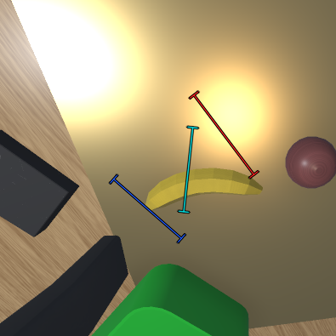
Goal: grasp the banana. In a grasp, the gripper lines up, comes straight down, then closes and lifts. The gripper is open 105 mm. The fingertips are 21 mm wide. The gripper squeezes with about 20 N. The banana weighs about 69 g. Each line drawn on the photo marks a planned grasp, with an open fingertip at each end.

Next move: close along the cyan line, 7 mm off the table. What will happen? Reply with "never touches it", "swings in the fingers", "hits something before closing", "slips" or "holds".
holds
